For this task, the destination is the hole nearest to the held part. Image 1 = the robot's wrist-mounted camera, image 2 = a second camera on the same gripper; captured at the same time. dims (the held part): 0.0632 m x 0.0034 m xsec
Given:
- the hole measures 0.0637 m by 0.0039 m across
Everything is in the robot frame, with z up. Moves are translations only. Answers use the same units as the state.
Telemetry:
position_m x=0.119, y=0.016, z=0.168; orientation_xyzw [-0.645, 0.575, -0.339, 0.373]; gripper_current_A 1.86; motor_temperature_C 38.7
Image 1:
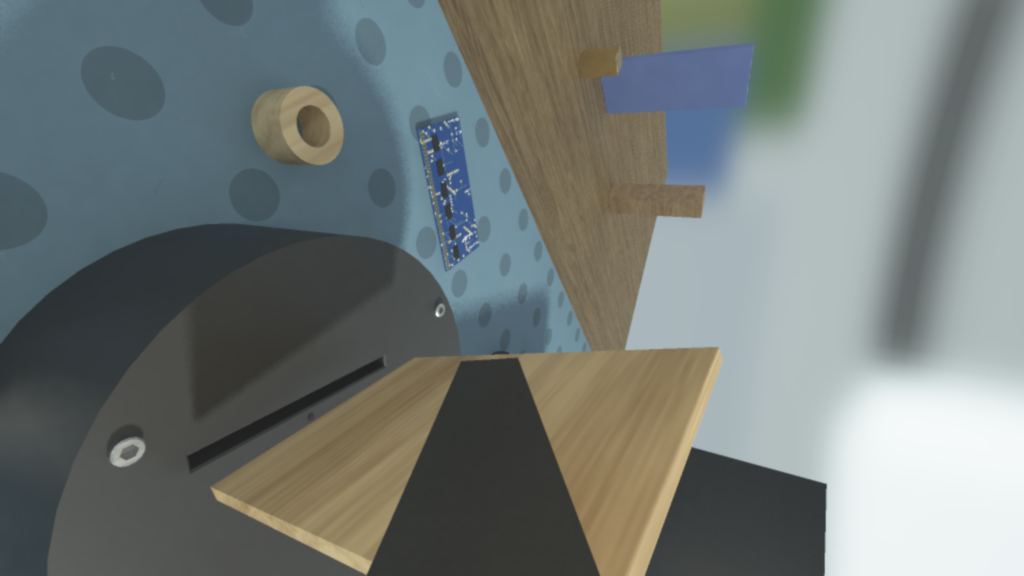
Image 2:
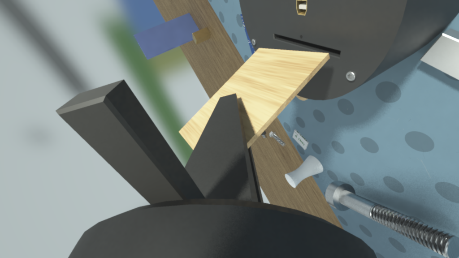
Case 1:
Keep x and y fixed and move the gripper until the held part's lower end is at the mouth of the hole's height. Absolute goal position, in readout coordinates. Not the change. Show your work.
Now at x=0.119, y=0.016, z=0.168
Move by x=0.000, y=0.000, z=-0.013
x: 0.119 + 0.000 = 0.119
y: 0.016 + 0.000 = 0.016
z: 0.168 - 0.013 = 0.155
=> x=0.119, y=0.016, z=0.155
